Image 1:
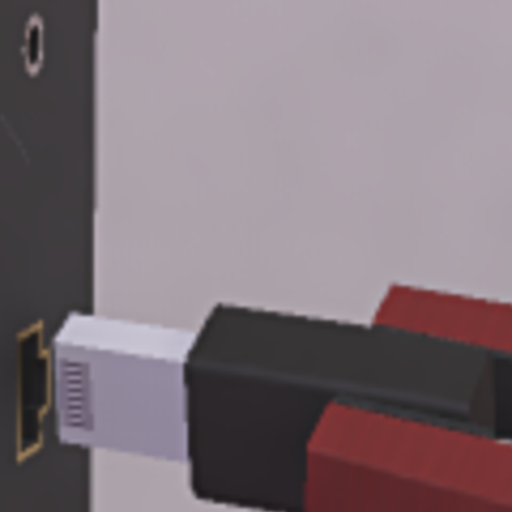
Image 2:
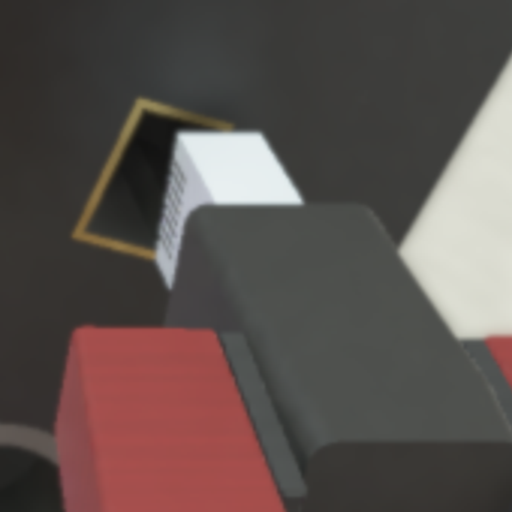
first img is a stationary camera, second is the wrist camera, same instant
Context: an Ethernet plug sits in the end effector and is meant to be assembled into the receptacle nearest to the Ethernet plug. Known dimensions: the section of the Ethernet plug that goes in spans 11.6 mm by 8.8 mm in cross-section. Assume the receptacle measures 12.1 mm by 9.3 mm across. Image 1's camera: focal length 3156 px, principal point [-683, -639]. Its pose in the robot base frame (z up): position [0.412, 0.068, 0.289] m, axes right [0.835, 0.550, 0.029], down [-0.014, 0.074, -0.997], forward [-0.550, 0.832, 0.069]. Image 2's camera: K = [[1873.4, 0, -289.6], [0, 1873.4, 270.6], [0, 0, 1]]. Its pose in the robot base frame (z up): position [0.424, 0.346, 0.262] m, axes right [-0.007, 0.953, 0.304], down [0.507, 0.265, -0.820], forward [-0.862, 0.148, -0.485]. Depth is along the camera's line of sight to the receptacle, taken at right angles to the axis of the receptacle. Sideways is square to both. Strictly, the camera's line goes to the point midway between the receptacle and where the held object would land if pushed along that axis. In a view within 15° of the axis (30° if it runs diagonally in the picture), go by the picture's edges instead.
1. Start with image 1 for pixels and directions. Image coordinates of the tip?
[64, 376]
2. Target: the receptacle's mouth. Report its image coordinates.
[29, 391]
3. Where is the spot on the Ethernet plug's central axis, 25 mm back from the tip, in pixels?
[299, 415]
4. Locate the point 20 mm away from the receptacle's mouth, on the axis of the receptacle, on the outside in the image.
[215, 420]
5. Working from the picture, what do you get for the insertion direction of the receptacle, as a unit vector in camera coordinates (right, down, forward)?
[-0.86, 0.01, 0.51]
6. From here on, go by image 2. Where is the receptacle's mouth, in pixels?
[151, 181]
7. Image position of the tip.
[206, 196]
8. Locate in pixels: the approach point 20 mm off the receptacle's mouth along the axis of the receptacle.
[216, 312]
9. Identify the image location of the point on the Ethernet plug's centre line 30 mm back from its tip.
[324, 414]
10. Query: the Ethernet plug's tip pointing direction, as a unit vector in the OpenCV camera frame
[-0.04, -0.53, 0.85]
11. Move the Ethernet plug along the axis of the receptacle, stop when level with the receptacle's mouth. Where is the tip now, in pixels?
[197, 180]
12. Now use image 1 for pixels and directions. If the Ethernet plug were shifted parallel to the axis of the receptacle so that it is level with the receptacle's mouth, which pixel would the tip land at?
[40, 372]
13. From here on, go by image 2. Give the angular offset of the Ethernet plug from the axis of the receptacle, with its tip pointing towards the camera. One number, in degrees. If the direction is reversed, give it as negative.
0.7
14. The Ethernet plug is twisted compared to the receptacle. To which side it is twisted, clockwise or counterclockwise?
Counterclockwise
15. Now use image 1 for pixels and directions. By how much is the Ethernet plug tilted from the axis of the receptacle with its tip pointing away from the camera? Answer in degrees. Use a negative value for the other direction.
-0.5
